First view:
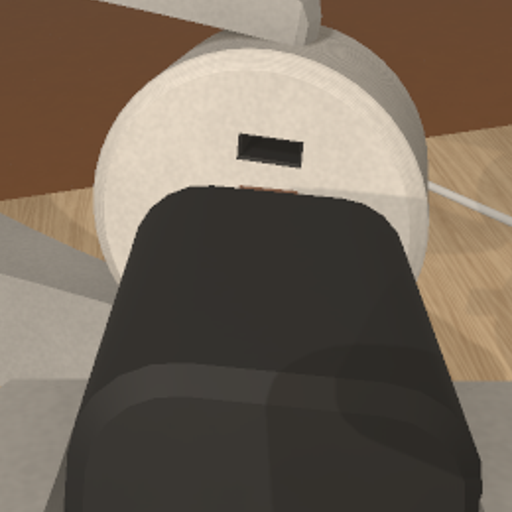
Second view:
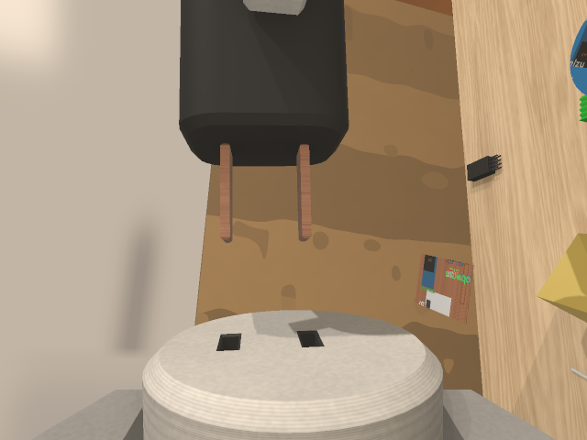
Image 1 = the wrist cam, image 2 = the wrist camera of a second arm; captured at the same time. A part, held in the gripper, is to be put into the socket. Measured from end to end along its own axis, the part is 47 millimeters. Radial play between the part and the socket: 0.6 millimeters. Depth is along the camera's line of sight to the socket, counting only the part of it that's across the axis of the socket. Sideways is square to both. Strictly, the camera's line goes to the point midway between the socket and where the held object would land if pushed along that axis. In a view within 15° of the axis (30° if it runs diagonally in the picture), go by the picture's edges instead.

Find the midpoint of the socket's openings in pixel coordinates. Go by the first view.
(265, 198)
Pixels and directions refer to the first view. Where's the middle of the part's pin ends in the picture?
(262, 247)
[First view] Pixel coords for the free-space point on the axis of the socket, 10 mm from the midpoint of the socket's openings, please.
(250, 228)
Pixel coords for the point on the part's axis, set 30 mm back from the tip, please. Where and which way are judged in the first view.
(262, 411)
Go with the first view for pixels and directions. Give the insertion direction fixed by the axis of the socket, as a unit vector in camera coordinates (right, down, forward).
[0.20, -0.18, 0.96]
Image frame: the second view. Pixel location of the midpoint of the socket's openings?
(270, 340)
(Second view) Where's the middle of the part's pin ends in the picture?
(266, 240)
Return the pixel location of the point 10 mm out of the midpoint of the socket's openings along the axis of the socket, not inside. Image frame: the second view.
(269, 277)
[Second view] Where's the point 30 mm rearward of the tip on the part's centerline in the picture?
(263, 66)
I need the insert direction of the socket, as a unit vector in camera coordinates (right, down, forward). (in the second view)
[0.01, 1.00, 0.04]
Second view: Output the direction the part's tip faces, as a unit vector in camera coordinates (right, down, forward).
[0.02, 0.99, -0.13]
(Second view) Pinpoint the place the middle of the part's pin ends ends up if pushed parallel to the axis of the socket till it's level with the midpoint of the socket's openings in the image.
(267, 335)
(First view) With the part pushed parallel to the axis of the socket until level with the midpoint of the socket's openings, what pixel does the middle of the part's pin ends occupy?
(283, 198)
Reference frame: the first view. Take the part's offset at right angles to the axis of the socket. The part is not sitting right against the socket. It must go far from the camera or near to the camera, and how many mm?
Far from the camera, by 1.0 mm.
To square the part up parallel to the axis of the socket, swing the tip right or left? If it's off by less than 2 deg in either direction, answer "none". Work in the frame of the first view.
Right
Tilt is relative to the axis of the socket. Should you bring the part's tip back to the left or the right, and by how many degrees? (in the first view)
The right, 10°
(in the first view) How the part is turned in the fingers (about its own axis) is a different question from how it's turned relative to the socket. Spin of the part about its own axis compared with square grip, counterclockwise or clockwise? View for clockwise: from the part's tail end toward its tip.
Clockwise
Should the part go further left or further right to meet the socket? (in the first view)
left
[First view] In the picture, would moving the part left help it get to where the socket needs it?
Yes
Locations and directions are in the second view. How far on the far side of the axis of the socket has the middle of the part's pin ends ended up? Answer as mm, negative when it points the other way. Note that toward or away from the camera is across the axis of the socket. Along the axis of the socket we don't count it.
2.3
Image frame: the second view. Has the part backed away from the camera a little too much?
Yes
